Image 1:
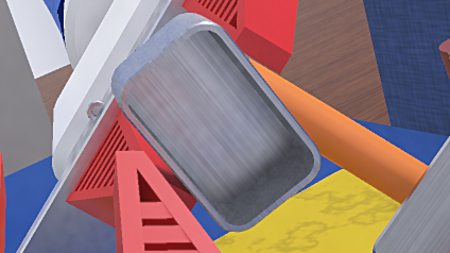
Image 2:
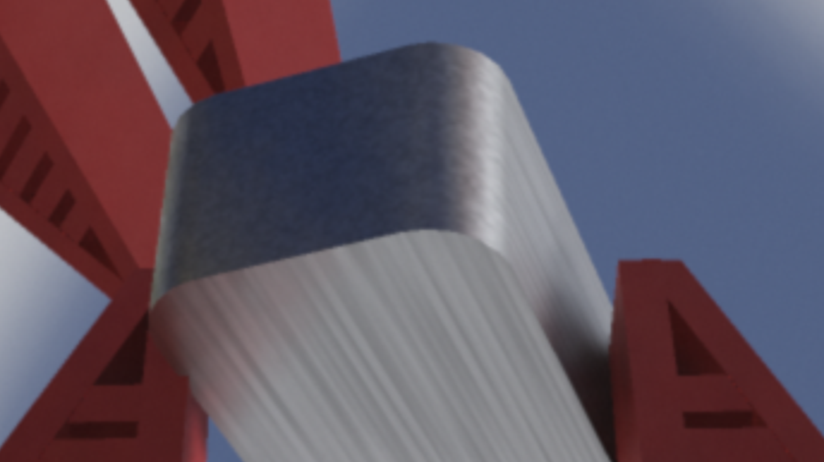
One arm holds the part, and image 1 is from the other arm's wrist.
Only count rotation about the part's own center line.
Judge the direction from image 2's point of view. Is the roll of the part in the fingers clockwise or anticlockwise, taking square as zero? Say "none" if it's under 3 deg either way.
Anticlockwise
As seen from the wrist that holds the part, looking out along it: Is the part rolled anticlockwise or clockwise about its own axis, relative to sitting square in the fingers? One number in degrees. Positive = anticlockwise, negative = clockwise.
+20
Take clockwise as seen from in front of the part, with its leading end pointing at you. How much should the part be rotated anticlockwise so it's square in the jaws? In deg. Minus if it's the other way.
+20
